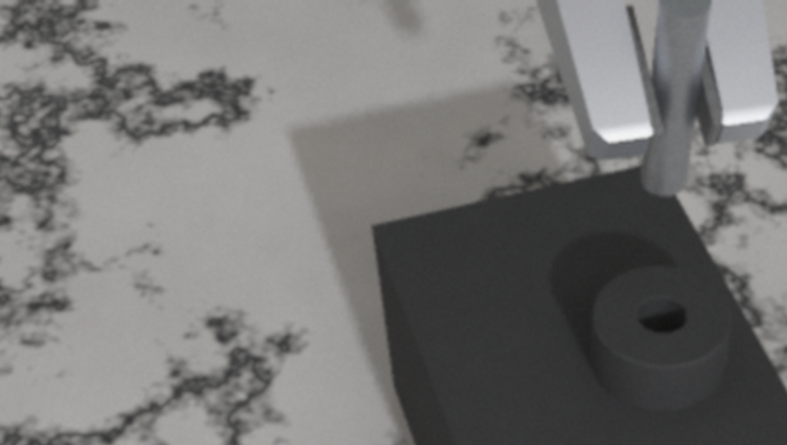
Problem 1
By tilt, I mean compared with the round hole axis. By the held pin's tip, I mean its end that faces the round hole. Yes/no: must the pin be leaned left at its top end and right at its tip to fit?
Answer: yes

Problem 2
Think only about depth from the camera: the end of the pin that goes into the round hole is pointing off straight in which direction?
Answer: Away from the camera

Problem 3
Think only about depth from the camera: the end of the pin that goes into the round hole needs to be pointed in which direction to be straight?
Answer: Toward the camera

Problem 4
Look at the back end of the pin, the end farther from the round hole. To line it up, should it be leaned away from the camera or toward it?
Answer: Away

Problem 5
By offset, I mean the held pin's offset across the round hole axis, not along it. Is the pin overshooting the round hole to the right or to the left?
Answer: left

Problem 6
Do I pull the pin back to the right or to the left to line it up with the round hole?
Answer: right

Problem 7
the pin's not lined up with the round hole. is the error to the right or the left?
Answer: to the left

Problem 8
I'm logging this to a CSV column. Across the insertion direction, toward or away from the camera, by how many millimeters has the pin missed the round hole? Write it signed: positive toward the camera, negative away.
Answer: -4.4

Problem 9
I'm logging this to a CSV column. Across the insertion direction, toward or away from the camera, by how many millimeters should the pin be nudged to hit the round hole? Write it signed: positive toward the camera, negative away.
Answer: 4.4
